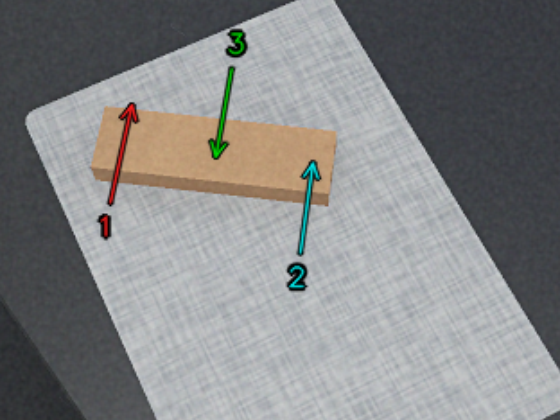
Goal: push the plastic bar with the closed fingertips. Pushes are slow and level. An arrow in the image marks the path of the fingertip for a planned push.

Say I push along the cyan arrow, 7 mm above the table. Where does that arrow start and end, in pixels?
From (300, 253) to (312, 163)

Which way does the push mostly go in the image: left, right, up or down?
up

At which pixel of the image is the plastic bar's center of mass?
(215, 155)

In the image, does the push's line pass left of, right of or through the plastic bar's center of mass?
Right of it

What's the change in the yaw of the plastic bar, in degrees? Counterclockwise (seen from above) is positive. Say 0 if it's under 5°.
23
